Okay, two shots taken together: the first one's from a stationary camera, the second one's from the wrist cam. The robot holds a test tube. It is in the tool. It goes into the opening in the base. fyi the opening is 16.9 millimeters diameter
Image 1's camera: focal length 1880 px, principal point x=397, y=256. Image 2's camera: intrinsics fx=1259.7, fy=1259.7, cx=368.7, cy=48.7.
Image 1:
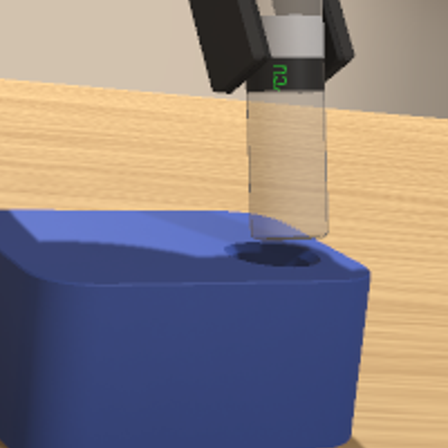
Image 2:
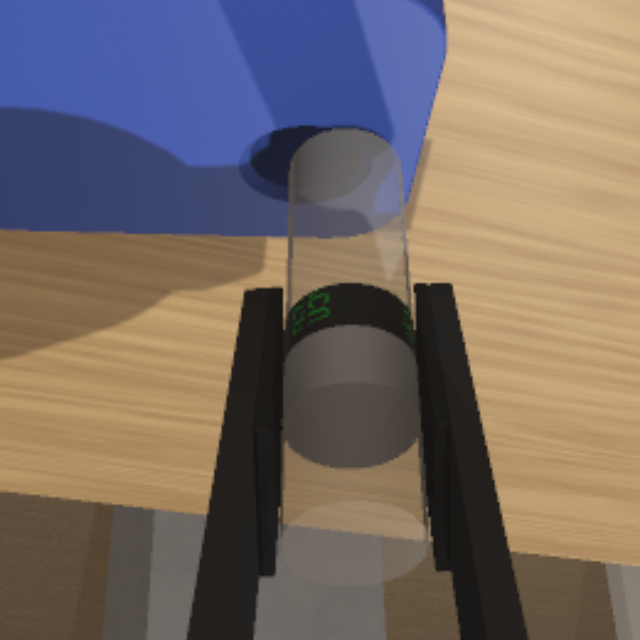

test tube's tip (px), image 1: x=289, y=238
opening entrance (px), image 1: x=272, y=254
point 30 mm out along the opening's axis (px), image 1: x=288, y=110
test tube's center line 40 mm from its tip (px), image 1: x=284, y=45
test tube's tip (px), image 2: x=345, y=166
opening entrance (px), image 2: x=305, y=165
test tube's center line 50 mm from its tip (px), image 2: x=352, y=458
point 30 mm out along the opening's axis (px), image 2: x=309, y=349
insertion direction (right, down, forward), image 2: [-0.05, -0.76, 0.65]
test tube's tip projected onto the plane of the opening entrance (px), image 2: x=344, y=153
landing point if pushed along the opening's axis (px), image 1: x=288, y=249
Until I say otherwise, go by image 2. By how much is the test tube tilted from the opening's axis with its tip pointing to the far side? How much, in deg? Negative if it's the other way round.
13
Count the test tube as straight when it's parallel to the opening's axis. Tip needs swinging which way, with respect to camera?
Toward the camera.
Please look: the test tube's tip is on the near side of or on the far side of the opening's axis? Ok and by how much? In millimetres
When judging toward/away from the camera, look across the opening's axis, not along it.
near side, 3.0 mm
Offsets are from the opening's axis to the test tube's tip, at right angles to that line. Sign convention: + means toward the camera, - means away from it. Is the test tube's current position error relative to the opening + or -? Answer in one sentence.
The error is +.
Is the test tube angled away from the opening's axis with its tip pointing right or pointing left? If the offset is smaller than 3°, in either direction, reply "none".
none
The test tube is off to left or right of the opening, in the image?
Right
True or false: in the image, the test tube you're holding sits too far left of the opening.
False
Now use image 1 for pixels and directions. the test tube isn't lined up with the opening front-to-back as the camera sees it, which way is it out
back, away from the camera
